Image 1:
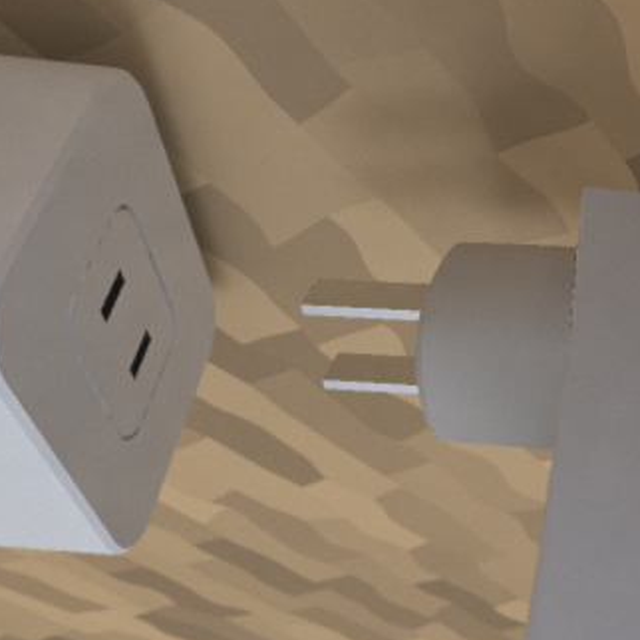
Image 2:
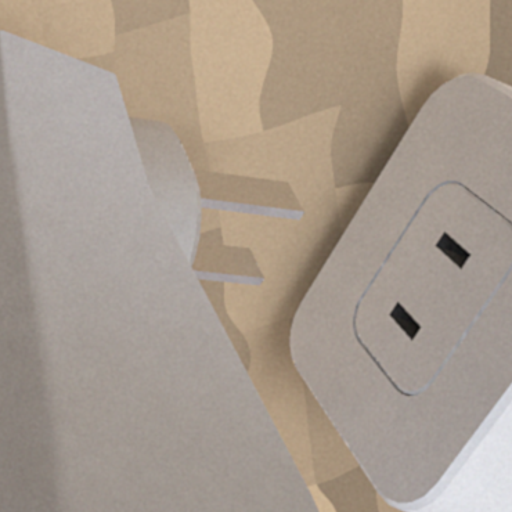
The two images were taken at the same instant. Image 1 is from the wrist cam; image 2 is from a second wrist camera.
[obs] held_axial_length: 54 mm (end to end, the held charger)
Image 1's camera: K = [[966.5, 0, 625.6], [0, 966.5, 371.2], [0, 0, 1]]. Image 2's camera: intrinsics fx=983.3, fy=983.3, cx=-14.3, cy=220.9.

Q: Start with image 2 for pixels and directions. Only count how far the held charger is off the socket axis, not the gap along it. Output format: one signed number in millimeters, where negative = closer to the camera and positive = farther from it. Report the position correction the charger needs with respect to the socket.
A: -1.3
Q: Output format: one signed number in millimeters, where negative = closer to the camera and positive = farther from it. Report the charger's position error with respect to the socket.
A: 1.3
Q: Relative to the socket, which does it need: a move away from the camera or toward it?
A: toward
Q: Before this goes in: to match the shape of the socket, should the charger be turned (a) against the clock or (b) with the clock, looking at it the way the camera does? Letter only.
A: a
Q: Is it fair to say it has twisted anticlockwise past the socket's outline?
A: No
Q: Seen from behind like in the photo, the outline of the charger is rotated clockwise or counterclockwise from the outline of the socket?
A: clockwise
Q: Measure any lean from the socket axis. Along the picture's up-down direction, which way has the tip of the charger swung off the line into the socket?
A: Upward
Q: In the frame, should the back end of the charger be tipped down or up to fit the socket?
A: up
